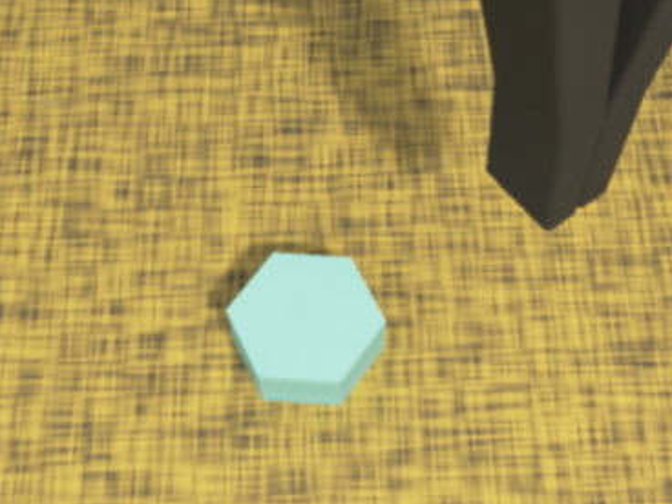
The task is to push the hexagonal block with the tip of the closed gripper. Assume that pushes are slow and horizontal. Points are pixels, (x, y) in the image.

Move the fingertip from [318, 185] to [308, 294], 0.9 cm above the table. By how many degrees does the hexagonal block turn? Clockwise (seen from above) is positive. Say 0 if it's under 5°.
0
